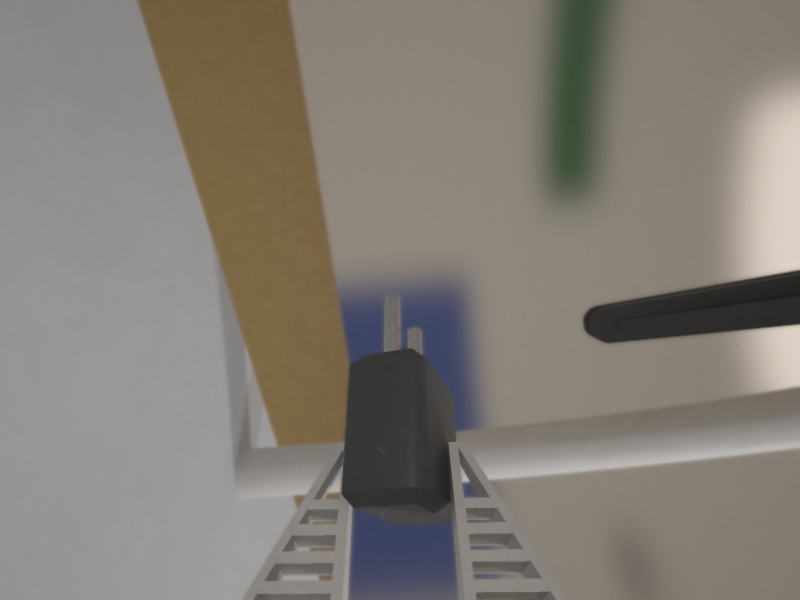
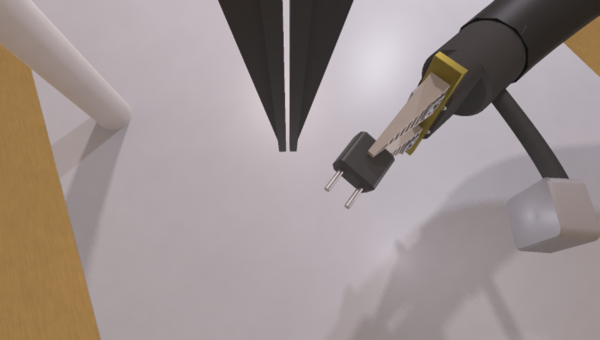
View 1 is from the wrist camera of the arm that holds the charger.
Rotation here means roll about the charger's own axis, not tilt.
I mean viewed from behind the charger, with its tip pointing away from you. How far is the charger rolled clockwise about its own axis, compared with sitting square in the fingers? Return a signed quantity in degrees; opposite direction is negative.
-19
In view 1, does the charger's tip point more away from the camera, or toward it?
Away
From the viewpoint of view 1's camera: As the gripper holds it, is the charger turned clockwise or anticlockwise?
Anticlockwise
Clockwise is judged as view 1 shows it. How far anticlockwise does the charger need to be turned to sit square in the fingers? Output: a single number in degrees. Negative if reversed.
-19
